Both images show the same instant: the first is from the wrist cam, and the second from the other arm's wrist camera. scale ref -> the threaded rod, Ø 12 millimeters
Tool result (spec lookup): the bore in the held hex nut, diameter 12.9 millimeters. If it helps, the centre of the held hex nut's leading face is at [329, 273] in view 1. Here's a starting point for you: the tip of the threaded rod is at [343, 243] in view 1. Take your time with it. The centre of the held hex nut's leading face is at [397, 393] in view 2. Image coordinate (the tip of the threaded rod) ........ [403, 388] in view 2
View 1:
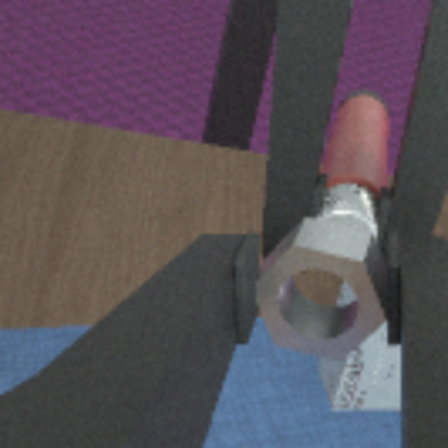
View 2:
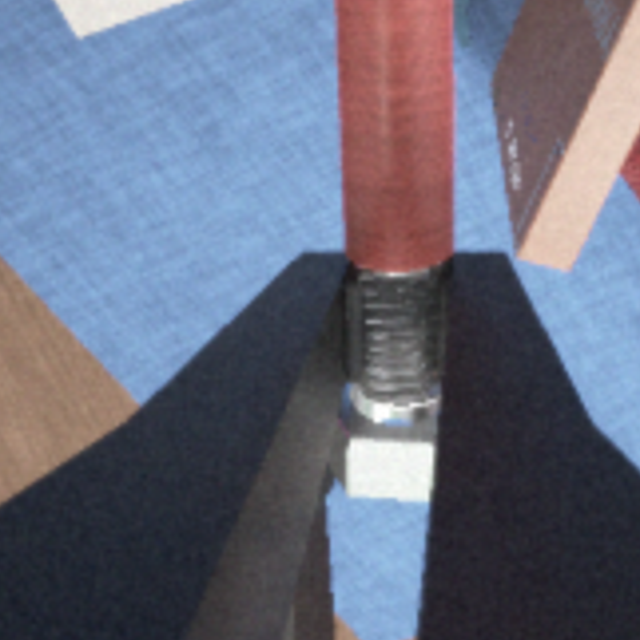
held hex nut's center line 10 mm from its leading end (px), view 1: [318, 304]
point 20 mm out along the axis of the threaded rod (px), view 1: [336, 283]
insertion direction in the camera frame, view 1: [0.03, -0.27, 0.96]
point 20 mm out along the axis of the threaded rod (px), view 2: [406, 517]
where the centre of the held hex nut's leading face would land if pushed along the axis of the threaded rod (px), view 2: [396, 372]
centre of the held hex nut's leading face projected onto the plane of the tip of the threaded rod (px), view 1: [330, 267]

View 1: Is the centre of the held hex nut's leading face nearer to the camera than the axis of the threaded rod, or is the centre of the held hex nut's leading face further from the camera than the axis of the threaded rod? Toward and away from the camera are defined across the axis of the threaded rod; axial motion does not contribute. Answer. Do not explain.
further

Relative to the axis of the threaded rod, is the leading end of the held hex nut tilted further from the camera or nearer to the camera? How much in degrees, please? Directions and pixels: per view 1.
nearer, 11.0°

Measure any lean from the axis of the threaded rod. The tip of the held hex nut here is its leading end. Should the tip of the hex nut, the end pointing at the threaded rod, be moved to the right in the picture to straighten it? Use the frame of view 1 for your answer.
No

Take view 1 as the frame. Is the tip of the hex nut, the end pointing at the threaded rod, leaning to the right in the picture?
Yes

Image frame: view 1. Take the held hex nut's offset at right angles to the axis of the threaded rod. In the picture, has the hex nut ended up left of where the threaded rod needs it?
Yes
